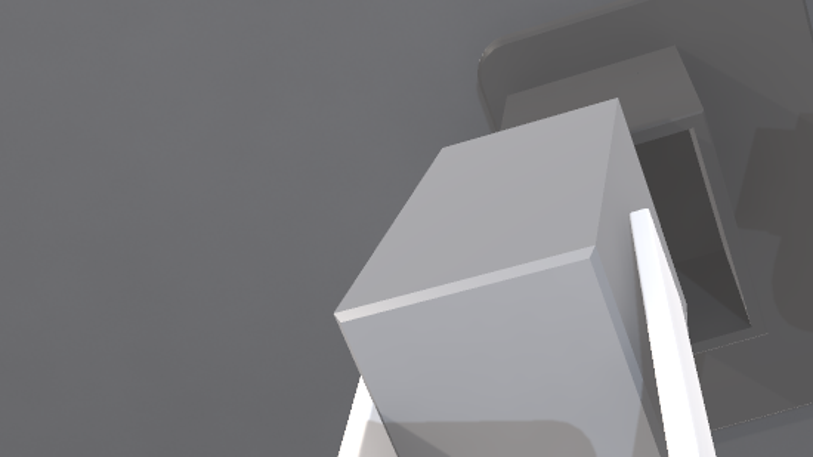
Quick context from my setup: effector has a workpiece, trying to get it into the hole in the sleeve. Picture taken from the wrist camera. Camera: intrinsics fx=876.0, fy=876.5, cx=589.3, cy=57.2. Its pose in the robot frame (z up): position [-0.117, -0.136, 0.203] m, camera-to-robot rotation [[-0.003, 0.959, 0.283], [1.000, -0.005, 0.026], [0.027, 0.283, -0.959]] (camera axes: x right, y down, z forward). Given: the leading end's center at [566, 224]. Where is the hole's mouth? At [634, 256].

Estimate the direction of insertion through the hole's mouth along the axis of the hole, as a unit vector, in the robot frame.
[0.00, 0.00, -1.00]
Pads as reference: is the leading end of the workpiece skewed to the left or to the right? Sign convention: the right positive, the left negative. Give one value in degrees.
5
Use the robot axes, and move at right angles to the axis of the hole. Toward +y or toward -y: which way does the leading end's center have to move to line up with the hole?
+y
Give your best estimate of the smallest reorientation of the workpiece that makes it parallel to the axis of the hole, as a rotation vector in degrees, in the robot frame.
[-6, 1, 0]
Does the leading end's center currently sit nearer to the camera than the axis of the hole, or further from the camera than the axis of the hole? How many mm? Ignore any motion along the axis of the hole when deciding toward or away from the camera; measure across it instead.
9.4 mm nearer
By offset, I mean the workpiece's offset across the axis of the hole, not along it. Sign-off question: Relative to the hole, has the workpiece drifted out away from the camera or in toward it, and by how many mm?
In toward the camera, 9.4 mm
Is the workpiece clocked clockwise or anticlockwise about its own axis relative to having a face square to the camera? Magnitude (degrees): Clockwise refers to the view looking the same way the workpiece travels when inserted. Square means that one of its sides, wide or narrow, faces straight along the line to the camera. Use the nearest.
30° anticlockwise
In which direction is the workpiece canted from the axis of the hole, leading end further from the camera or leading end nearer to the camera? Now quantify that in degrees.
1° further
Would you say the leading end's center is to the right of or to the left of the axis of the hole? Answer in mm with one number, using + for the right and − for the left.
-12.5
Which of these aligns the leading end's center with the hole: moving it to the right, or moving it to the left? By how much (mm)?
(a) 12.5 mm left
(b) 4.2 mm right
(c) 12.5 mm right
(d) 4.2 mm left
c
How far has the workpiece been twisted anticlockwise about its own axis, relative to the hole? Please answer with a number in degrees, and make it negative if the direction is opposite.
1
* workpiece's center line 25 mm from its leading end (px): [550, 294]
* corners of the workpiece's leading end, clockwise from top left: [450, 149], [614, 102], [680, 298], [522, 337]
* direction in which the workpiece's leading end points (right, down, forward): [0.08, -0.27, 0.96]
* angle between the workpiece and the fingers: 9°
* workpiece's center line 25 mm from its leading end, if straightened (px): [566, 297]
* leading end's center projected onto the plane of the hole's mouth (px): [566, 218]
